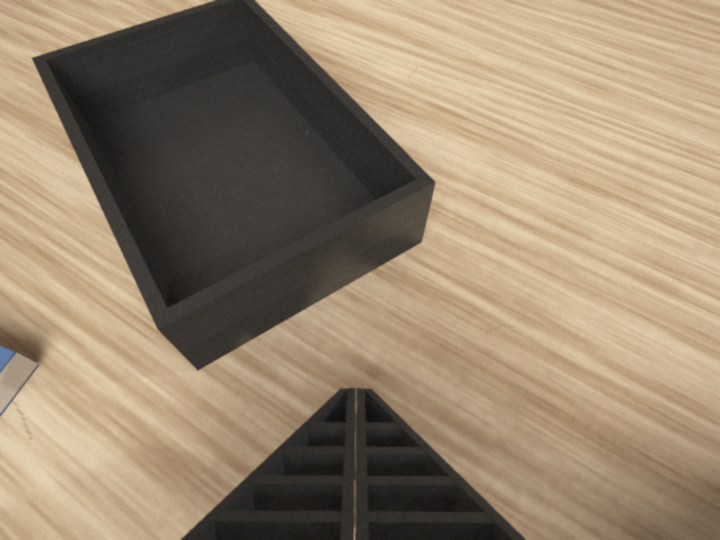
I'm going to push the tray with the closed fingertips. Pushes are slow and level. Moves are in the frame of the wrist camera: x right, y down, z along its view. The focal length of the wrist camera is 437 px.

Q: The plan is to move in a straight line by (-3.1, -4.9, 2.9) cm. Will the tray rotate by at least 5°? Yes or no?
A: No

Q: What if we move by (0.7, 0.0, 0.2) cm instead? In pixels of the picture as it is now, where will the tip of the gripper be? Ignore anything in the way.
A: (386, 410)

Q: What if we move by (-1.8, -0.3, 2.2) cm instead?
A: (295, 378)

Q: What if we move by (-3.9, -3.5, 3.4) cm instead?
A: (234, 268)

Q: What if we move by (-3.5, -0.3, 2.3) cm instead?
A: (237, 378)

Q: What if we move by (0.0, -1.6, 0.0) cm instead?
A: (355, 347)

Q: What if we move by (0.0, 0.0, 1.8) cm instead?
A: (356, 392)

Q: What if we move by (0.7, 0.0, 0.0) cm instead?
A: (384, 413)
